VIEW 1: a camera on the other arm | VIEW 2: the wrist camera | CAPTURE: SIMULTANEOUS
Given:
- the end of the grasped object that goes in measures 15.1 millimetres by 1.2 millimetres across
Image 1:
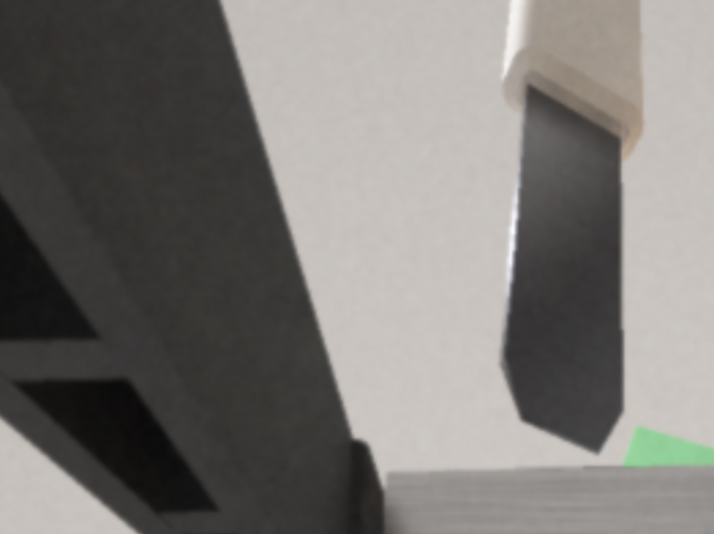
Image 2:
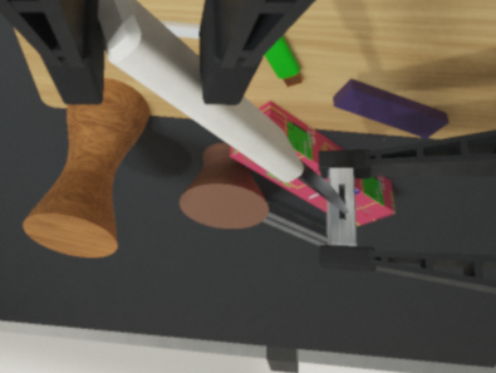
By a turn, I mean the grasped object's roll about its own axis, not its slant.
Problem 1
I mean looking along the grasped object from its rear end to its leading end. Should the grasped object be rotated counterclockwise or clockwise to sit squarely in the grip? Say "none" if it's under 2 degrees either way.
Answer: Clockwise
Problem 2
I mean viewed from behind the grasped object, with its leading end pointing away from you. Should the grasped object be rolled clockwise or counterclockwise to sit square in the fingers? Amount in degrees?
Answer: 20 degrees clockwise
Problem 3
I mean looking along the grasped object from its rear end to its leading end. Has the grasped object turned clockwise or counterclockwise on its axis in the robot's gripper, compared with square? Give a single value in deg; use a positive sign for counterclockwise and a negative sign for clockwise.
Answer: 20
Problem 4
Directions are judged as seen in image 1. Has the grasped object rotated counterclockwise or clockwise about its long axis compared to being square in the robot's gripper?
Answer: Clockwise
